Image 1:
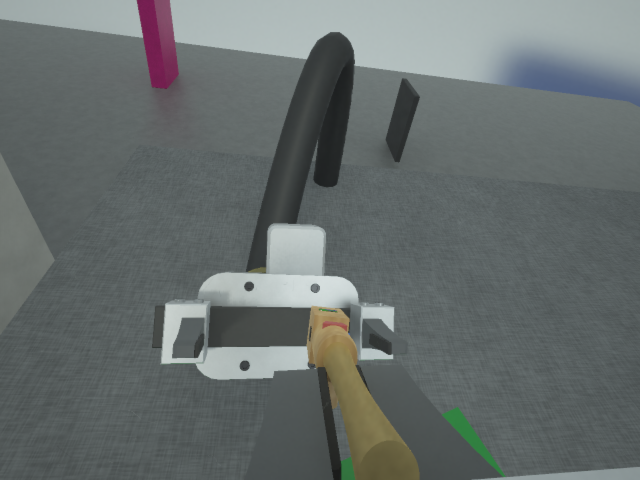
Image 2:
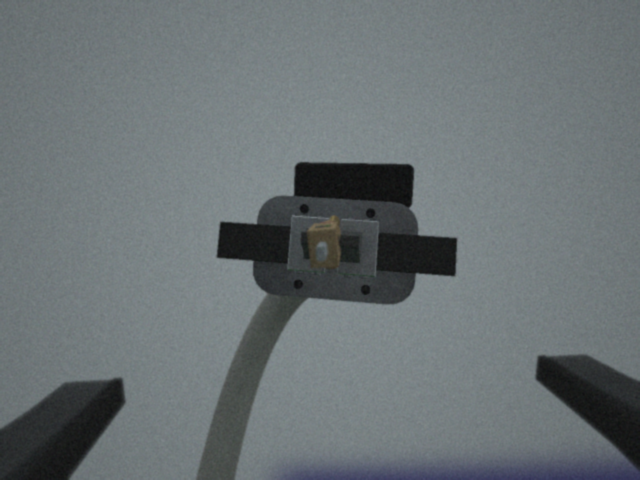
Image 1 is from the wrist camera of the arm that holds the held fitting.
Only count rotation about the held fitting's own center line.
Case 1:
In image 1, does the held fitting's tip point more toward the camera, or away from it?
away

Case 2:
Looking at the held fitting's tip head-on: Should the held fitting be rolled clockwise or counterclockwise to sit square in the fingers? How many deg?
clockwise, 9 deg

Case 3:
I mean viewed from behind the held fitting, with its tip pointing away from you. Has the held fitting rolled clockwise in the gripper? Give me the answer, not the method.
yes

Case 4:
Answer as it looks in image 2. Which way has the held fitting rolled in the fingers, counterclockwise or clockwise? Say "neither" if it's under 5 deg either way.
counterclockwise

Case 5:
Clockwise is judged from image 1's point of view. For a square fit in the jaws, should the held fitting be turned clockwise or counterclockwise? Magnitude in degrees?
counterclockwise, 9 deg
